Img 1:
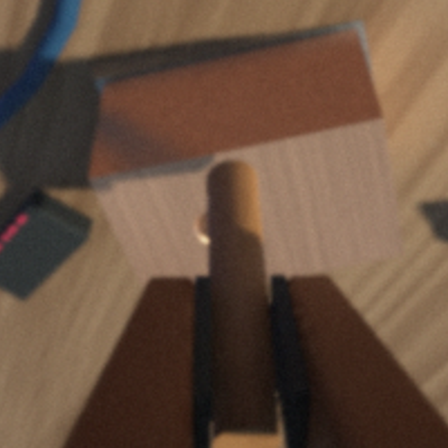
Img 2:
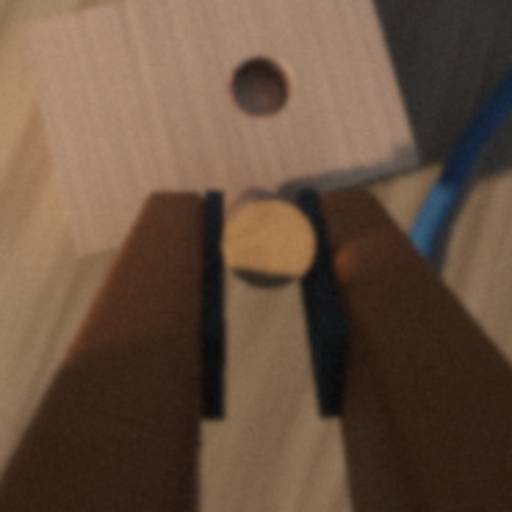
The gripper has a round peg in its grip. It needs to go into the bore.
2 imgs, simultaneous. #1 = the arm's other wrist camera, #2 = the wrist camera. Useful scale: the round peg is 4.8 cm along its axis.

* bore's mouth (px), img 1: (220, 227)
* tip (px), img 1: (231, 178)
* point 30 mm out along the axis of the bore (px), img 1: (223, 362)
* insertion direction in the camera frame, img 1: [0.02, -0.56, 0.83]
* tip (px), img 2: (254, 216)
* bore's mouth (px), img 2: (261, 86)
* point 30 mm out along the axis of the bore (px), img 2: (273, 66)
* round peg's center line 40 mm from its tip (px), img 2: (265, 238)
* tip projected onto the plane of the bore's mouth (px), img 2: (252, 213)
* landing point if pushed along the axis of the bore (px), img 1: (230, 149)
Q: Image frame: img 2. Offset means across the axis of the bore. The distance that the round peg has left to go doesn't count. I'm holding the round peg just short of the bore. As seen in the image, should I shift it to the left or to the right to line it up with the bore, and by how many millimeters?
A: To the right, 1.4 mm
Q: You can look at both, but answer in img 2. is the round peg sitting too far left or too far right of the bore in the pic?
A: too far left
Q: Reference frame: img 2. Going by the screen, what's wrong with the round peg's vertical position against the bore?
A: It's low
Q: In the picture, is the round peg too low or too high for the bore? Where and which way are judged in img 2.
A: It's too low in the picture.
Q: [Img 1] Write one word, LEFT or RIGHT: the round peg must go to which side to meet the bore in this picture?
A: LEFT
